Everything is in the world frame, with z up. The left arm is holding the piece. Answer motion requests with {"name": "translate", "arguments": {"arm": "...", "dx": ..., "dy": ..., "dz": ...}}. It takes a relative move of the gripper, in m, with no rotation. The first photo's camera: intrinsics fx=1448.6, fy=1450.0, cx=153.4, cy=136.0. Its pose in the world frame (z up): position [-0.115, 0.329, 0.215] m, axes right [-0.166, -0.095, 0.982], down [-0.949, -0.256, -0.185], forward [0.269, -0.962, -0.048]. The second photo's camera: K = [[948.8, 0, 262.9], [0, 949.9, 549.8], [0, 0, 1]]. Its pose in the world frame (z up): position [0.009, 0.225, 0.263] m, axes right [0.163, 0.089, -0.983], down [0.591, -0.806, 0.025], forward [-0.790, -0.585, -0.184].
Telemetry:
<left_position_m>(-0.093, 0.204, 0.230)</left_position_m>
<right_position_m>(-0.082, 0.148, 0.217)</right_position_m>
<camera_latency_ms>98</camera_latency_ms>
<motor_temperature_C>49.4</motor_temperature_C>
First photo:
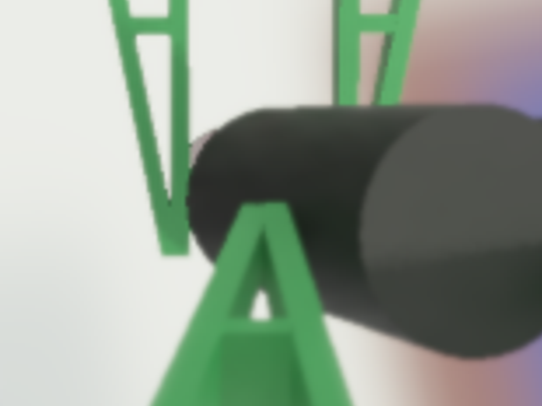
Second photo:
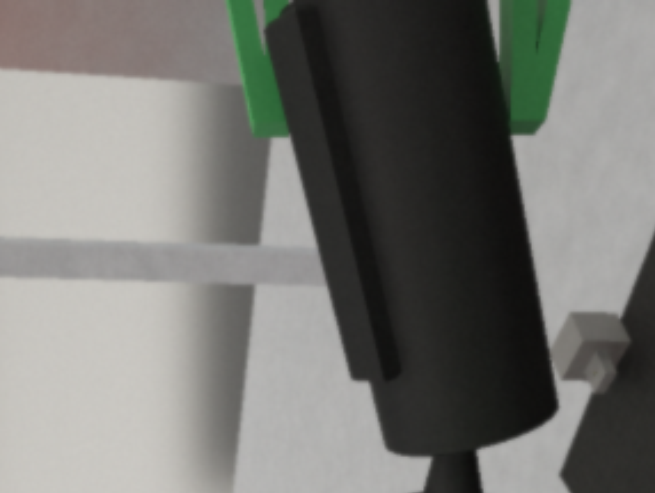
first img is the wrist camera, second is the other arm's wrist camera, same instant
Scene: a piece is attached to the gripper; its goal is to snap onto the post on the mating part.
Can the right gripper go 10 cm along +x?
{"name": "translate", "arguments": {"arm": "right", "dx": 0.100, "dy": 0.000, "dz": 0.000}}
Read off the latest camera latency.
98 ms
